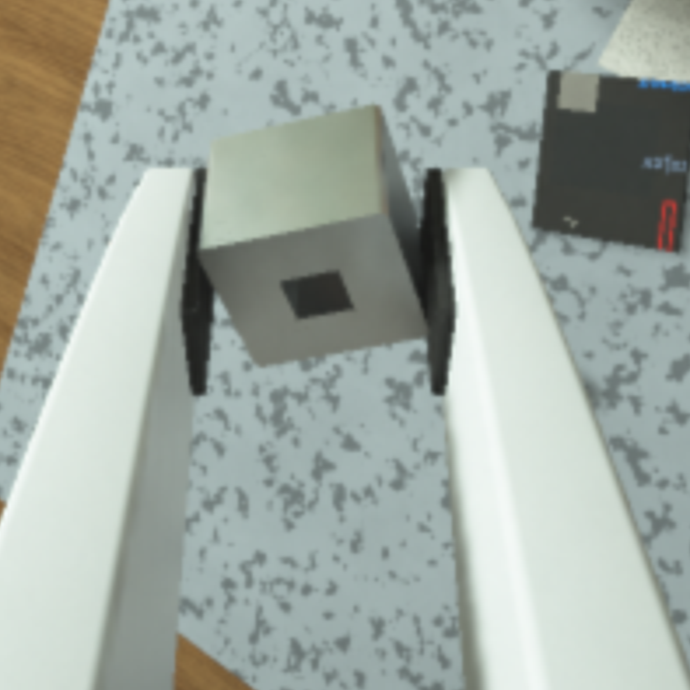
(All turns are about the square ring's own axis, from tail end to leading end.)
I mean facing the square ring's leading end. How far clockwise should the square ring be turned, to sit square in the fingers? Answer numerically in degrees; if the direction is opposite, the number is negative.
-16.2
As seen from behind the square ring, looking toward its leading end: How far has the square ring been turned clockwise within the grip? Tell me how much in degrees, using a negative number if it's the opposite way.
-16.2
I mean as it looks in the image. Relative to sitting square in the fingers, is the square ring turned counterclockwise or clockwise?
Counterclockwise
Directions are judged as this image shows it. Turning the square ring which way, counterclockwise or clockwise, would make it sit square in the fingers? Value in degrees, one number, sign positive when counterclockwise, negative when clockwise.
-16.2
